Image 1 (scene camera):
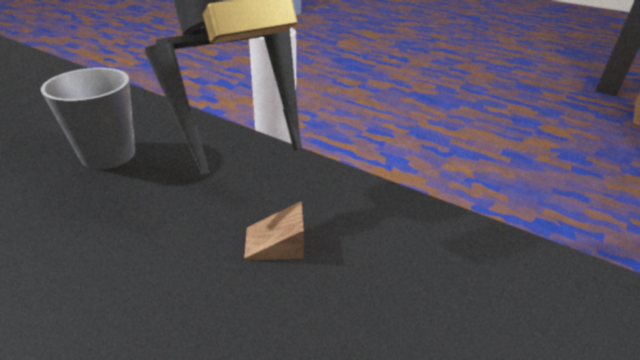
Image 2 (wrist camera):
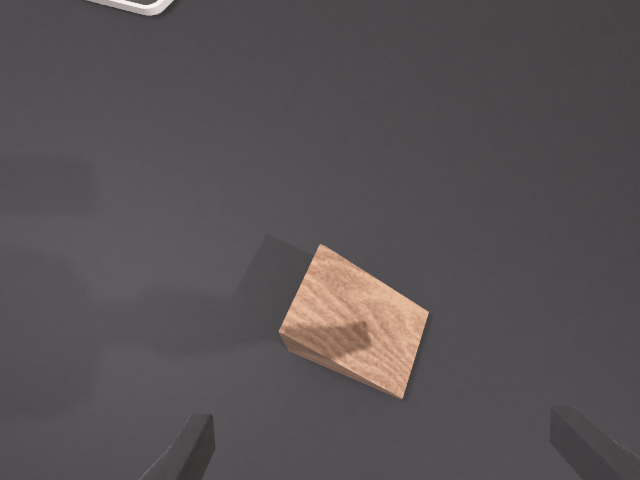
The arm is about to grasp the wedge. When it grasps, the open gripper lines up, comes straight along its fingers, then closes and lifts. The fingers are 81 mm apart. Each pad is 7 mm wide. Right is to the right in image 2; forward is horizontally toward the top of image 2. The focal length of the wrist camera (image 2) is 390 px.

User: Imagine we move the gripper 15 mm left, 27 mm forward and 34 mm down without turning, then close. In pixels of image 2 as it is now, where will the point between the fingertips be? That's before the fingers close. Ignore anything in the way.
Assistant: [322, 347]

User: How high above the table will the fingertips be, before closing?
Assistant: 31 mm

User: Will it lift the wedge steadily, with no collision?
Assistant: No.
